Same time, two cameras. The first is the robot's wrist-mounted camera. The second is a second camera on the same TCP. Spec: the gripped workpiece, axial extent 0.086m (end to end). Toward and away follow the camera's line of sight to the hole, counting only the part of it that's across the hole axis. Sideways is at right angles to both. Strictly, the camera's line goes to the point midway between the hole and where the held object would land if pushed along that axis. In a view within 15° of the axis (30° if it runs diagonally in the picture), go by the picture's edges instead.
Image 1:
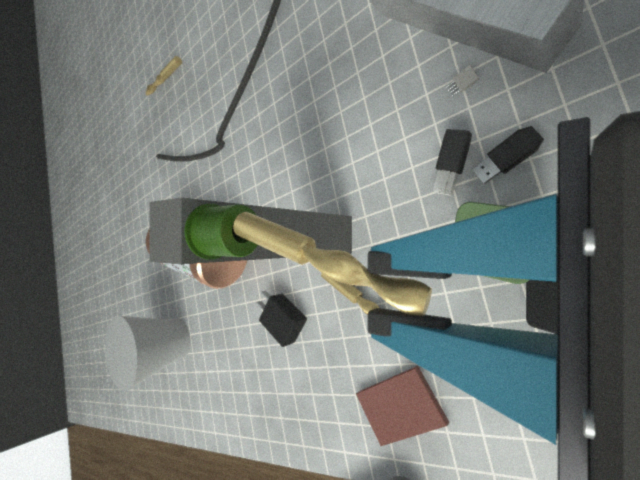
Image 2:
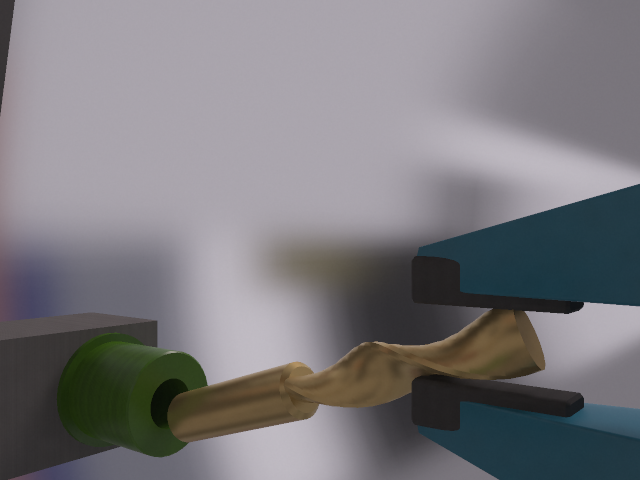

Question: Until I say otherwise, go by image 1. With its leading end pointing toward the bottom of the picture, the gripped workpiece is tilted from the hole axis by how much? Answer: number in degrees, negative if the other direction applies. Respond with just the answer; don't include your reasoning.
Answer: -18

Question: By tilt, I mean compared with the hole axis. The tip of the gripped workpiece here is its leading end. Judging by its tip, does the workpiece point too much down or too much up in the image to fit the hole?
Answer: up

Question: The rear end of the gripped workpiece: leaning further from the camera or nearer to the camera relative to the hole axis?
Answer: further
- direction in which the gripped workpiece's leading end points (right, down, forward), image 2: [-0.71, 0.31, 0.63]
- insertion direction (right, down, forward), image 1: [-0.80, 0.00, 0.60]
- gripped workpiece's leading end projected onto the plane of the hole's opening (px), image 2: (177, 415)
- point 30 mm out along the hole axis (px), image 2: (267, 427)
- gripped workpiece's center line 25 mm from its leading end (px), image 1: (282, 240)
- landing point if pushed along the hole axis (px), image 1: (238, 223)
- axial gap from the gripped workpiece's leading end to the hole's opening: 3 mm
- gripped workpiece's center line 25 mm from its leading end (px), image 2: (257, 400)
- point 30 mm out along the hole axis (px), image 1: (290, 229)
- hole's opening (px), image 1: (242, 230)
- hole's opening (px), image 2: (170, 403)

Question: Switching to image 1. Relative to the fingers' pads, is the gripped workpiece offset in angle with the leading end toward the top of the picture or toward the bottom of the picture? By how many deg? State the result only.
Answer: 18 deg up

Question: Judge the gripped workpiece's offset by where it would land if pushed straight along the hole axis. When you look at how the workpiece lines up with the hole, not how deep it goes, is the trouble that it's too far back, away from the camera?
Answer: No

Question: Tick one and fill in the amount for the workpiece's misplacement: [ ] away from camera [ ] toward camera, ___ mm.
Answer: Toward camera, 2 mm
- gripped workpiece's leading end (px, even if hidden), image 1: (242, 223)
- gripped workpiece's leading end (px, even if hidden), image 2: (185, 417)

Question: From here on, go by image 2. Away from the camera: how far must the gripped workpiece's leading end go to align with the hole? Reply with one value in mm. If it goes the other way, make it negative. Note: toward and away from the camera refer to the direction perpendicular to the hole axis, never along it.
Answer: -3

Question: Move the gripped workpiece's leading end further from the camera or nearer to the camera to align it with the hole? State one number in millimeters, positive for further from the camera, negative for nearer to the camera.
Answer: -3
